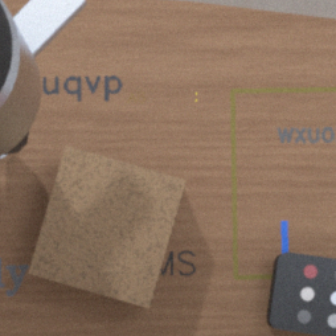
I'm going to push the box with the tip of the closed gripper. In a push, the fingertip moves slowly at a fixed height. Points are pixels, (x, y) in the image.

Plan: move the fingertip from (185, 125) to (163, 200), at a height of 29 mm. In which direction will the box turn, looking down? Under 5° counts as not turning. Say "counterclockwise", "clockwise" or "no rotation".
clockwise

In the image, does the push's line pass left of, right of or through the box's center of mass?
Right of it

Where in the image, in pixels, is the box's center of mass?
(109, 229)

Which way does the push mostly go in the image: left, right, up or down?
down
